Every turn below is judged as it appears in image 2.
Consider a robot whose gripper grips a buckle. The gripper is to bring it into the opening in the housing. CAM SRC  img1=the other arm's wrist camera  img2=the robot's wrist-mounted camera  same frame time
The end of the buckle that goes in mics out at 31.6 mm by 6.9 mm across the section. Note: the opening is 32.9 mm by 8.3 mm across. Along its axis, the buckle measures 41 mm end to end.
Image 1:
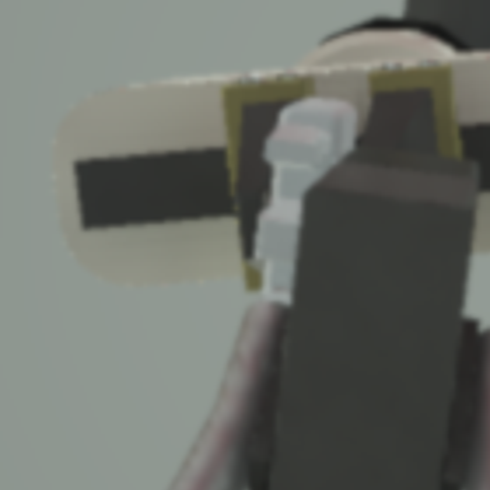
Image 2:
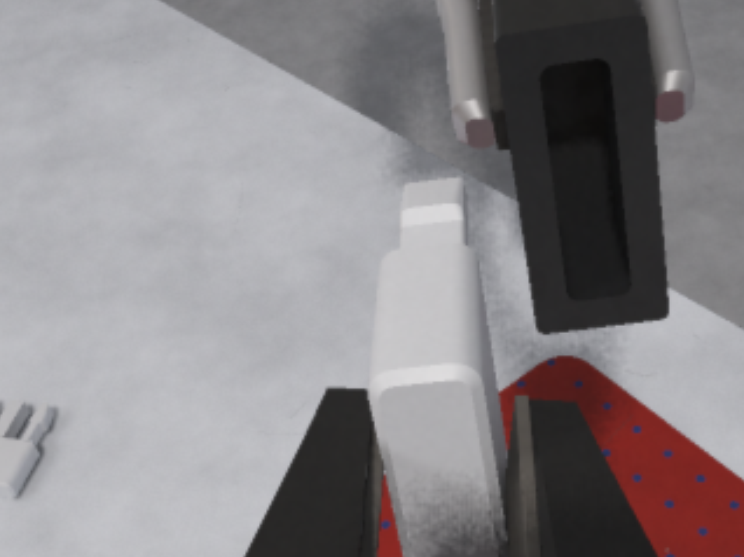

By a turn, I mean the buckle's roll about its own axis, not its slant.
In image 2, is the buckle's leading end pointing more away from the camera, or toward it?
away
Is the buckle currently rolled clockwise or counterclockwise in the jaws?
counterclockwise
